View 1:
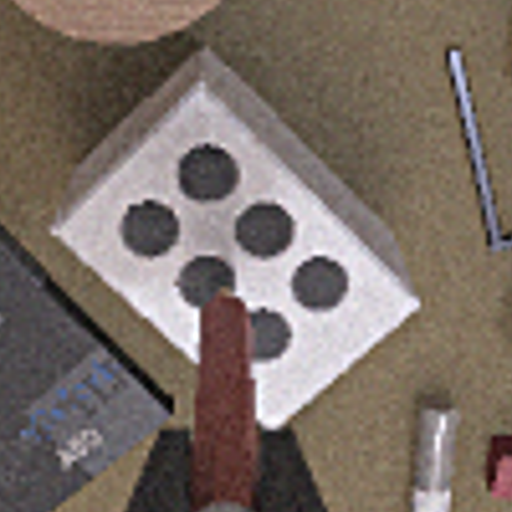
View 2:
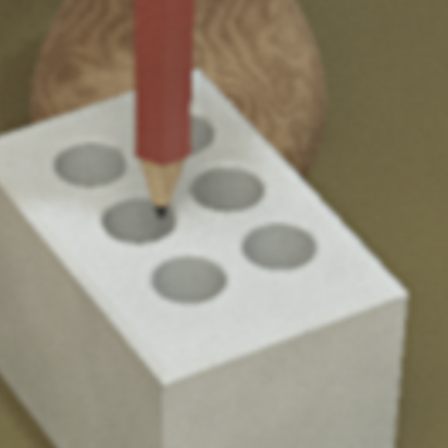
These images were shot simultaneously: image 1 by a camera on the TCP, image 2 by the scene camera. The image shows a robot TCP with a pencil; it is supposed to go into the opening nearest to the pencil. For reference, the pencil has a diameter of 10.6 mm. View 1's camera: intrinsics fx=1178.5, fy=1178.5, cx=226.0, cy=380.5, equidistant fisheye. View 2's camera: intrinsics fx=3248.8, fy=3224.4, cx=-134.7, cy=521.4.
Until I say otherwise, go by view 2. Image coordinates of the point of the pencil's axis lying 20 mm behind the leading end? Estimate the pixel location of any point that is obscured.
[162, 123]

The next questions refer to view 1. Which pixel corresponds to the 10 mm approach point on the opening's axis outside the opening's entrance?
[206, 301]

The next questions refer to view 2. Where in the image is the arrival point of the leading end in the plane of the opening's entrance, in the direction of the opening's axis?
[161, 225]

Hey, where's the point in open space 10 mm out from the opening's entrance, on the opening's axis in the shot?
[139, 172]

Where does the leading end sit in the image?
[161, 217]

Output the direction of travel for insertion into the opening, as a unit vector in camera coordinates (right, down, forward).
[0.05, 0.70, 0.71]

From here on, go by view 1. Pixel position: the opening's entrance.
[206, 283]

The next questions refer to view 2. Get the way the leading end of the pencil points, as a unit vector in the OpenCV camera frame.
[0.05, 0.70, 0.71]

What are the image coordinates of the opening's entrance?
[138, 218]

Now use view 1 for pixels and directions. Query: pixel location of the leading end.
[226, 289]

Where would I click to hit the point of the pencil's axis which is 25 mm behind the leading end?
[226, 337]

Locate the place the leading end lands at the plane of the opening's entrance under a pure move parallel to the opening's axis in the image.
[226, 286]

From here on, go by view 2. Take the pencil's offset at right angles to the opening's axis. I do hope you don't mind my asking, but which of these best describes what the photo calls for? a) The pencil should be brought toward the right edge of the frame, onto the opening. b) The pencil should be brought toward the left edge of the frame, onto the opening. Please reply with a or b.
b

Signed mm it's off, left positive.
-4 mm

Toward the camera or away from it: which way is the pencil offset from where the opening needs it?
Toward

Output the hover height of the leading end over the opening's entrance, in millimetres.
2 mm
